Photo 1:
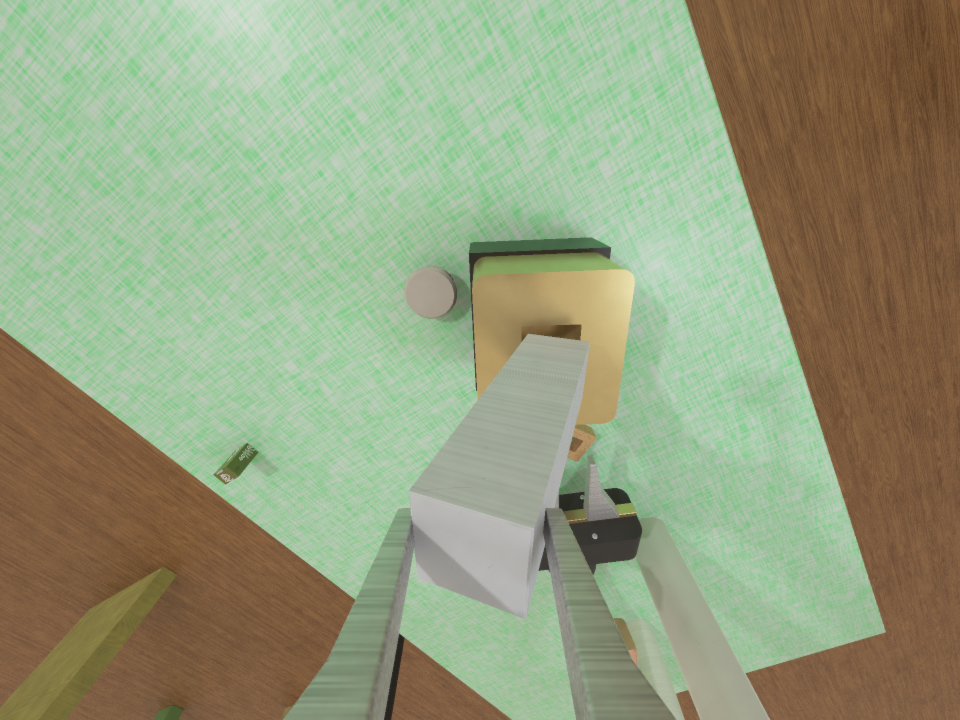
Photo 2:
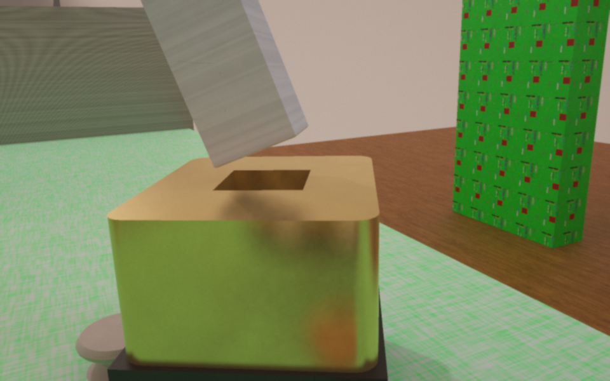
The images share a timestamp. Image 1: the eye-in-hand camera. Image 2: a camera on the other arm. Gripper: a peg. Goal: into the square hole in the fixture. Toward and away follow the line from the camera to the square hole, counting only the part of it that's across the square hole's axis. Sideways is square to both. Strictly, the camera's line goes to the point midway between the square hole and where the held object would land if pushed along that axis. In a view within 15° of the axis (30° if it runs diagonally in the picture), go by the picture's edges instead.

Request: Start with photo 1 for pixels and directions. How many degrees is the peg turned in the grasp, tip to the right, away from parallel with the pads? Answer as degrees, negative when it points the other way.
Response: 21

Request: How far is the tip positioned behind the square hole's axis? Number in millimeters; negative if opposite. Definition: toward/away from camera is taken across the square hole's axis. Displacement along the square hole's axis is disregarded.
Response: 1.7

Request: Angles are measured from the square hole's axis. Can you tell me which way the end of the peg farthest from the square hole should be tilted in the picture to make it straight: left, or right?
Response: Right

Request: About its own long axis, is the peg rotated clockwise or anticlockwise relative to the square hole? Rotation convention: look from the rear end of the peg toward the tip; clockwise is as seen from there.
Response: clockwise

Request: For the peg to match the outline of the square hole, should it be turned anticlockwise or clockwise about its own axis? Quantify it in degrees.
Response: anticlockwise, 2°

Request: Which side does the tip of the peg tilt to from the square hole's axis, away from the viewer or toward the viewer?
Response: away
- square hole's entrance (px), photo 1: (550, 352)
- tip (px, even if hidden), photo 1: (555, 365)
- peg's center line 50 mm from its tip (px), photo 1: (538, 403)
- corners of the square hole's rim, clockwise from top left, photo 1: (521, 326), (581, 324), (577, 377), (521, 379)
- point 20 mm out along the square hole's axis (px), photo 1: (555, 366)
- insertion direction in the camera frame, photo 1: [0.00, -0.44, 0.90]
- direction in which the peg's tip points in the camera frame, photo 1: [0.35, -0.38, 0.85]
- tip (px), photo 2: (264, 146)
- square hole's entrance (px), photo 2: (265, 179)
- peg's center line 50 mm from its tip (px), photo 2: (219, 37)
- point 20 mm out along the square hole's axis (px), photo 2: (263, 135)
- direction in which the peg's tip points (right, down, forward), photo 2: [0.37, 0.91, 0.16]
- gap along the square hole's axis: 15.3 mm
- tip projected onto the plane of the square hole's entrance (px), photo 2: (266, 180)
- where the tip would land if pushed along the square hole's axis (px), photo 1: (551, 354)
